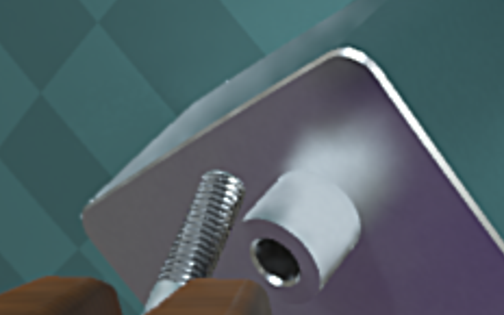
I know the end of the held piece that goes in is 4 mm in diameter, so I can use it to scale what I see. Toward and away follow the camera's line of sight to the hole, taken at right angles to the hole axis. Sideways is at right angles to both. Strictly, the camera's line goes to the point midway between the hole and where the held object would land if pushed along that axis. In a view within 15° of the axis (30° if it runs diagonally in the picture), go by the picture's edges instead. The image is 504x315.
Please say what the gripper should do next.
Tilt the held piece's rear end 15.9 deg toward the top of the picture, pivoting on its tip. Move the held piece 0.74 cm toward the bottom of the picture and 0.52 cm away from the viewer. Then push it straight in.
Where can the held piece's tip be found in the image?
(224, 186)
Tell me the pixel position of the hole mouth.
(275, 262)
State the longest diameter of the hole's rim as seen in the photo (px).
52 px
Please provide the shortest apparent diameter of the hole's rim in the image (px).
32 px
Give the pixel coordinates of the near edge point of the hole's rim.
(286, 250)
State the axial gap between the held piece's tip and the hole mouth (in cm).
0.19 cm
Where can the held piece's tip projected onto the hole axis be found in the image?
(263, 276)
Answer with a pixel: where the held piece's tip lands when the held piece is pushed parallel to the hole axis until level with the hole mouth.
(236, 173)
